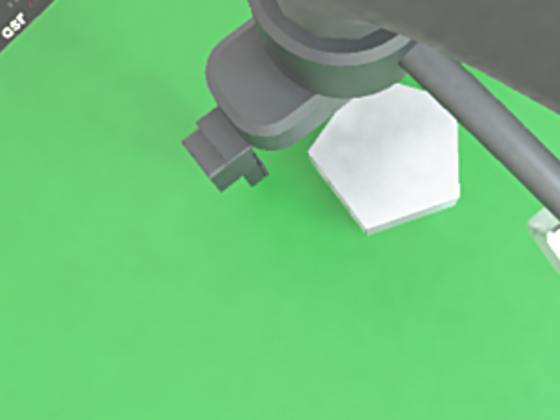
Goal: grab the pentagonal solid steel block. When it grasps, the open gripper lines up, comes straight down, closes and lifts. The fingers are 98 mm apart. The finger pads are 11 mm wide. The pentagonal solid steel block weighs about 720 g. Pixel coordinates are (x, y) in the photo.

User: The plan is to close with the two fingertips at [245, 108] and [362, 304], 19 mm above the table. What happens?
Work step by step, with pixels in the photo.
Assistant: Way in: clear.
Between the pads: nothing. They close 8 mm to the side of it.
Answer: The fingers miss it, and close on air.
